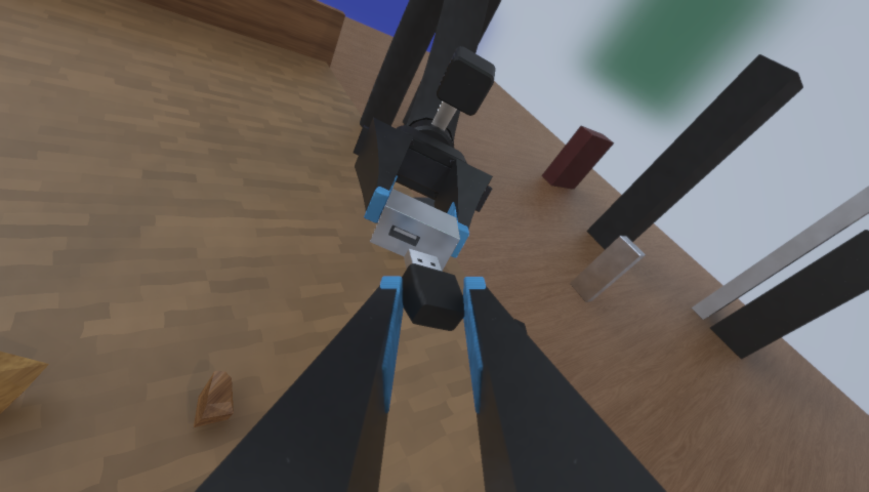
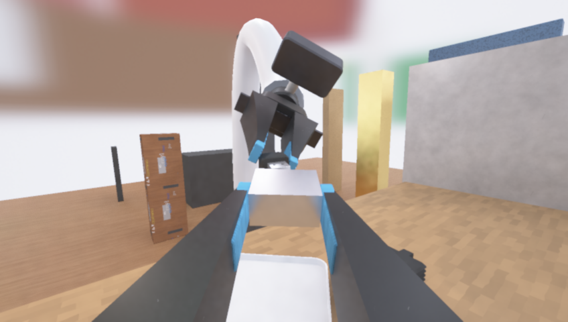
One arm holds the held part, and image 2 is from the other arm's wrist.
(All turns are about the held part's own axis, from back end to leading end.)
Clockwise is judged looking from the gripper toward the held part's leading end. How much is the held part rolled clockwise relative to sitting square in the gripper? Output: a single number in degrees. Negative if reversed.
29
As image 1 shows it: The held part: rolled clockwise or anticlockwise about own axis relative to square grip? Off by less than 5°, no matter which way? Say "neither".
clockwise
